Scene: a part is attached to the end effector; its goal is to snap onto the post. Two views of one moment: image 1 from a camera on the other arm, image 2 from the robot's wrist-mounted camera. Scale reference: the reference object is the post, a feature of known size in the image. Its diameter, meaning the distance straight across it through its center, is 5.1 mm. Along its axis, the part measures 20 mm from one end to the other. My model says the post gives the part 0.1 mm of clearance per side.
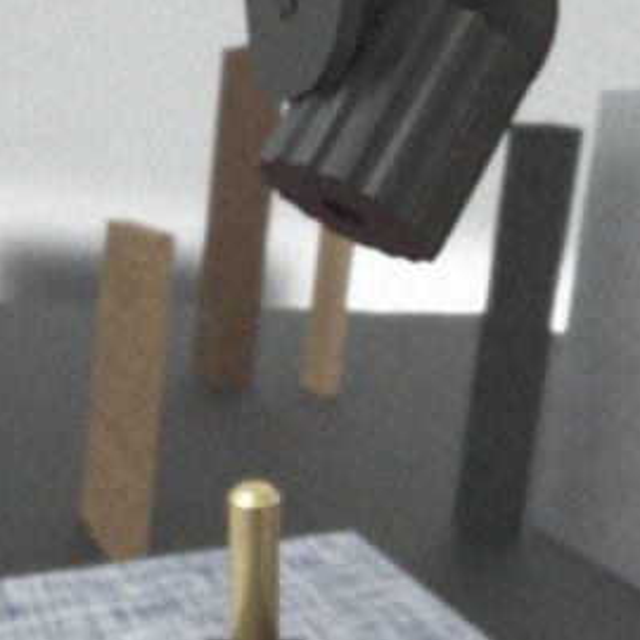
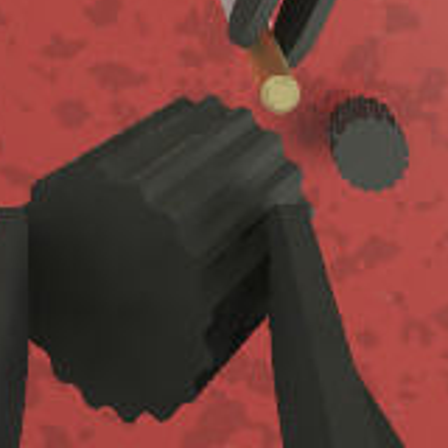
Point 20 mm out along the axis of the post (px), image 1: (254, 291)
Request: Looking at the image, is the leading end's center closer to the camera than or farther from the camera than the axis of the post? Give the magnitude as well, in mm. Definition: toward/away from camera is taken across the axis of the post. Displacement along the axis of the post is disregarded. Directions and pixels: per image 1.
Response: Farther, 5.7 mm
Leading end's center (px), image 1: (344, 213)
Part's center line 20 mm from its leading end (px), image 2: (104, 291)
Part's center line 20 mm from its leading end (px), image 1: (434, 52)
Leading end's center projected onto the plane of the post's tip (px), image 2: (200, 101)
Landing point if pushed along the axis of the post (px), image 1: (340, 469)
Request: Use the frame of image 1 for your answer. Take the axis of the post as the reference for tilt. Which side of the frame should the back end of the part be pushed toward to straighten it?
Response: Left
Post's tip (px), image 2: (281, 96)
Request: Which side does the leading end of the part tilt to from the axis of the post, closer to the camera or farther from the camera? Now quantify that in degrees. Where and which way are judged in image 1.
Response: Closer, 18°
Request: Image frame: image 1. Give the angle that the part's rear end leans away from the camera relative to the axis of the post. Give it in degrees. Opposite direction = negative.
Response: 18
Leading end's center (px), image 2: (217, 198)
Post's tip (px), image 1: (254, 488)
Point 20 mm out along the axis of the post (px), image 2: (308, 161)
